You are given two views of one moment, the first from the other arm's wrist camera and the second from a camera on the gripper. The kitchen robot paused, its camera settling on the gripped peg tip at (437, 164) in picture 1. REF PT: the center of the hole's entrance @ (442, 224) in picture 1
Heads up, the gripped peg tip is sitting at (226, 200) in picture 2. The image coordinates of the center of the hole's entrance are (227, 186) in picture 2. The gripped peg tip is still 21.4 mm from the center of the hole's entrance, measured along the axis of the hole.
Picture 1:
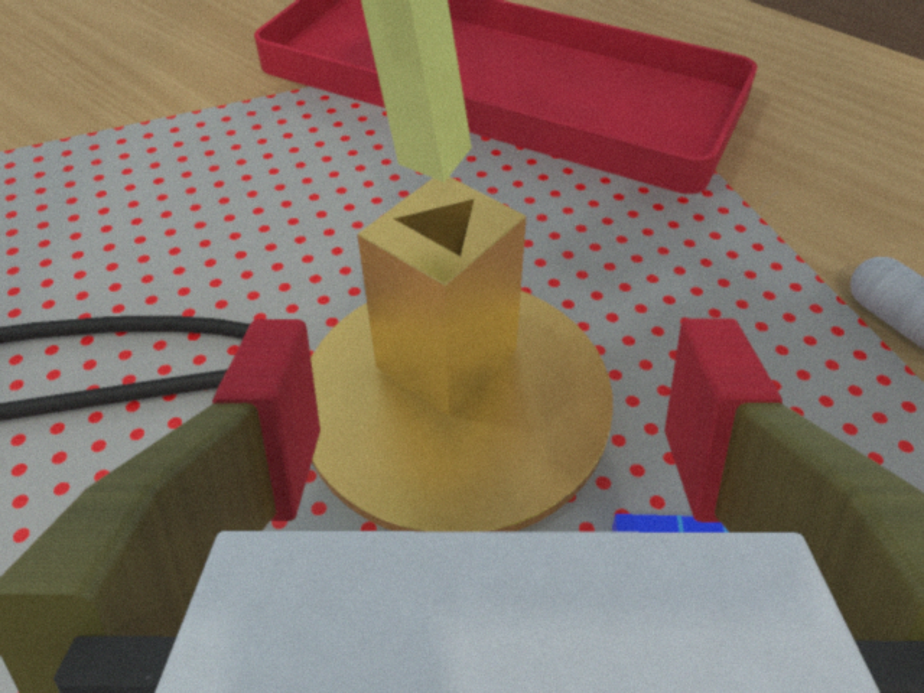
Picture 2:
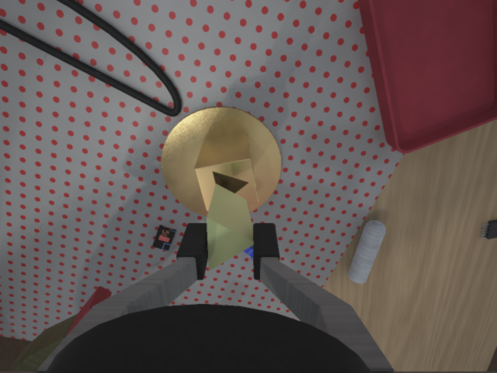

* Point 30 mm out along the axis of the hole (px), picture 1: (440, 139)
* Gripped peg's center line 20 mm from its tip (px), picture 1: (424, 94)
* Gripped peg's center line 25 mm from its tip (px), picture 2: (225, 211)
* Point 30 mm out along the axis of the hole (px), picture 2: (226, 208)
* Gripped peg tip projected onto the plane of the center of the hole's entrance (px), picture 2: (227, 185)
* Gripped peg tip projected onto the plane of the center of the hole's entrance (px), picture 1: (439, 222)

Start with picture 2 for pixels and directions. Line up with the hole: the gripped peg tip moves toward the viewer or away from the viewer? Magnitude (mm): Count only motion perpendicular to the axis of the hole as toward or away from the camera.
1 mm away

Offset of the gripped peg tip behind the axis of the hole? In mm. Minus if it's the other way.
-1

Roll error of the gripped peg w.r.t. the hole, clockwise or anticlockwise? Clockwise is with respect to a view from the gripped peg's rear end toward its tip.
Clockwise

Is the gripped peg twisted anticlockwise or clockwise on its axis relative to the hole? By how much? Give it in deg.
10° clockwise

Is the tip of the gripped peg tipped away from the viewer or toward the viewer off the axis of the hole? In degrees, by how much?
16° away

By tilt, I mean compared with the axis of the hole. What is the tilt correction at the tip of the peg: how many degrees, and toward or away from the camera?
16° toward the camera
